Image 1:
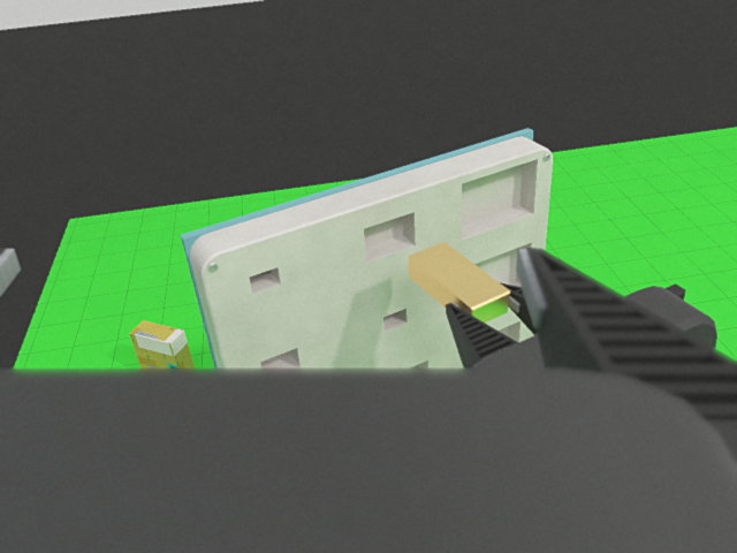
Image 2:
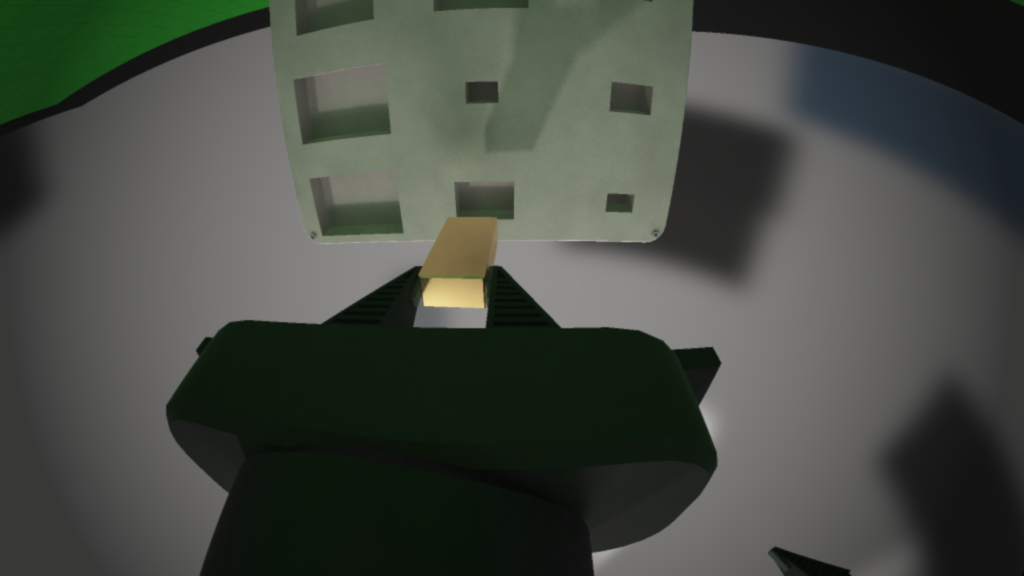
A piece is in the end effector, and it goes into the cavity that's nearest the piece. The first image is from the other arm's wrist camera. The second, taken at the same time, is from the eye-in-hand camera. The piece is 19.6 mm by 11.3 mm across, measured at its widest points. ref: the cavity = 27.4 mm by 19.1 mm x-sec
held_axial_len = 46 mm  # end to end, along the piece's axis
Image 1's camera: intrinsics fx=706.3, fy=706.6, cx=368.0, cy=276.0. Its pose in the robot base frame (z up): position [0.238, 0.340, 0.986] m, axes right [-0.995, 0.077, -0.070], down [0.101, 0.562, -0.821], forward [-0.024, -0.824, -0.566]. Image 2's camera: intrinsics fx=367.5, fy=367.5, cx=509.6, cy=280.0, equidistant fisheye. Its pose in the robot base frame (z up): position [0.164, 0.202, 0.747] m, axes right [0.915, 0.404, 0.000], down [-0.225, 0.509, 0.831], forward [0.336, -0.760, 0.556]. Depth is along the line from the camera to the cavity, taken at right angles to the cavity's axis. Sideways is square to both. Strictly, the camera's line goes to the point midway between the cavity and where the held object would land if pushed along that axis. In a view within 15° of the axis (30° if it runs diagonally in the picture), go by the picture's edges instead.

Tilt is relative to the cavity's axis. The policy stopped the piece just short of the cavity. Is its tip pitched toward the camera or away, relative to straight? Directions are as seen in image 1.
Its tip is pitched toward the camera.
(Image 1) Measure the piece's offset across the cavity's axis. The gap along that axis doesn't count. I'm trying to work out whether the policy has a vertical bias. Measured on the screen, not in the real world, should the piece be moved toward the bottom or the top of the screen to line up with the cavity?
Bottom
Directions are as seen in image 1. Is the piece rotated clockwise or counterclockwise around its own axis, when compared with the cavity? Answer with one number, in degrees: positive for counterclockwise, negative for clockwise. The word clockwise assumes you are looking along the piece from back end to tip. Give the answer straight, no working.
0
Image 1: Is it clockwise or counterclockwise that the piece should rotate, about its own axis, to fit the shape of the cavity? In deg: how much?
0°
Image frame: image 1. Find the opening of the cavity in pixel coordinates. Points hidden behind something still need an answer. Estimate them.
(390, 237)
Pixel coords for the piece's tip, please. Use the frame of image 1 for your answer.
(425, 258)
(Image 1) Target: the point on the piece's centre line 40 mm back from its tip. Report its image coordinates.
(481, 303)
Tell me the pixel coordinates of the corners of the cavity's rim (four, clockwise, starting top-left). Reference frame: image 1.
(363, 228), (414, 211), (415, 245), (366, 263)
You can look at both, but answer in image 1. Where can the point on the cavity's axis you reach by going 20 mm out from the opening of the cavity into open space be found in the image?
(412, 256)
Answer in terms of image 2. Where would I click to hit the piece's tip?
(473, 229)
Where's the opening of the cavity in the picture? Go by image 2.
(484, 200)
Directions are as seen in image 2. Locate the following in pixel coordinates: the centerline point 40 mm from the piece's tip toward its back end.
(455, 282)
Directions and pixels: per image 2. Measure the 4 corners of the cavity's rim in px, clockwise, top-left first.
(454, 182), (514, 181), (514, 219), (456, 219)
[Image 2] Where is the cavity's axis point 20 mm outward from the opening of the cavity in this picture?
(481, 218)
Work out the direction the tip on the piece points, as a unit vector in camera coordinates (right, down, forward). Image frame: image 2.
[0.05, -0.53, 0.85]
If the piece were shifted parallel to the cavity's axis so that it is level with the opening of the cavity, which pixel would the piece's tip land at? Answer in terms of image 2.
(478, 204)
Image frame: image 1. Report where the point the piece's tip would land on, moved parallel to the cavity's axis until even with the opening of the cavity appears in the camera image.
(395, 232)
